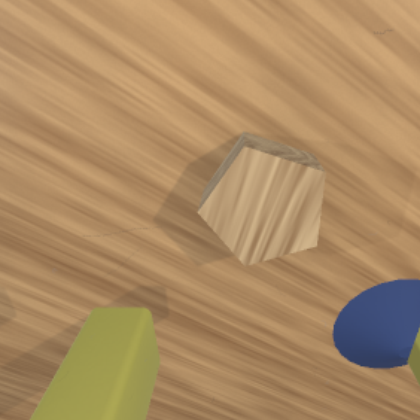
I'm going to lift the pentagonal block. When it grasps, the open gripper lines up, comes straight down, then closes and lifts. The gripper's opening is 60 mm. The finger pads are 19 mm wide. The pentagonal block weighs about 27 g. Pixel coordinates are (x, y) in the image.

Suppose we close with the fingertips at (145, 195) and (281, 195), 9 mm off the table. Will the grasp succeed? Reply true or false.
false
